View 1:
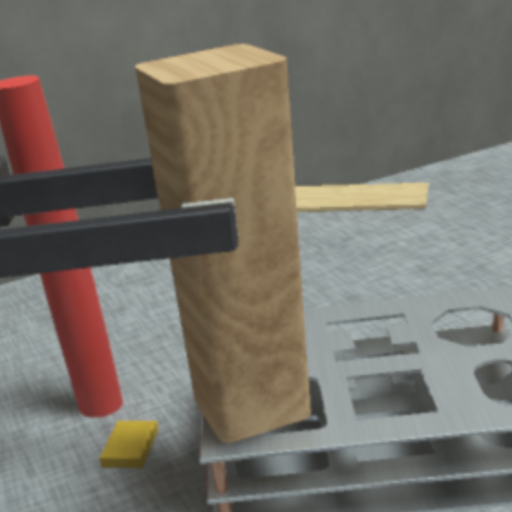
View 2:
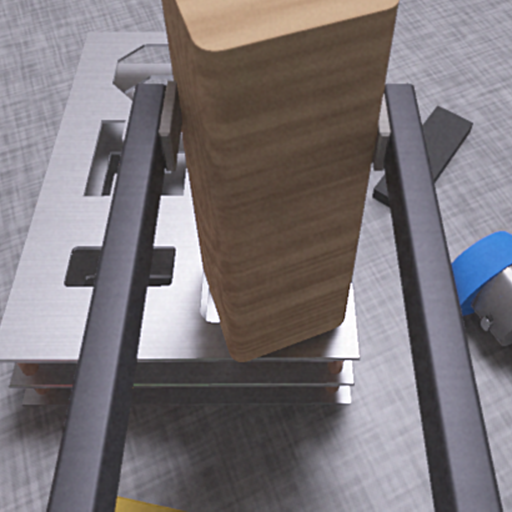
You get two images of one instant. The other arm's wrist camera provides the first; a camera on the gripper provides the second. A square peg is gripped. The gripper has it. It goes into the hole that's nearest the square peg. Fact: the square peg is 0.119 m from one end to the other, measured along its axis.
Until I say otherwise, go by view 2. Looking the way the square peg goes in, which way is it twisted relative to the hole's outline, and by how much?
Counterclockwise, 20°
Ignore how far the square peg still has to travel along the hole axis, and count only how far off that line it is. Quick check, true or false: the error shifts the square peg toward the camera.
True
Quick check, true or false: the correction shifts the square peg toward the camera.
False
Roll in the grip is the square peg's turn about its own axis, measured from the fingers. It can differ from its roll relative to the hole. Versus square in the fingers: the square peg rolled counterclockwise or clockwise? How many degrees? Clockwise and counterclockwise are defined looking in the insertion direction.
counterclockwise, 20°
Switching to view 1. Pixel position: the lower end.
[251, 406]
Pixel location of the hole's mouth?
[276, 405]
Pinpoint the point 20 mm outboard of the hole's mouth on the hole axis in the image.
[271, 361]
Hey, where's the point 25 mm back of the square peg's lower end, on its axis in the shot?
[243, 348]
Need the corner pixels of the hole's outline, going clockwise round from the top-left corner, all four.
[228, 385], [318, 375], [328, 428], [230, 438]
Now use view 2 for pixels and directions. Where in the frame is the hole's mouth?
[260, 265]
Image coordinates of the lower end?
[271, 288]
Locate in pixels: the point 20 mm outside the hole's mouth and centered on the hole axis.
[259, 231]
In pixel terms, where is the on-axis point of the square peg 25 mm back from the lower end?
[271, 245]
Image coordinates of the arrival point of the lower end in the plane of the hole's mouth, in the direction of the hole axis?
[271, 293]
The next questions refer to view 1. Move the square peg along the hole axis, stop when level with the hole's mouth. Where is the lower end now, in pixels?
[251, 413]
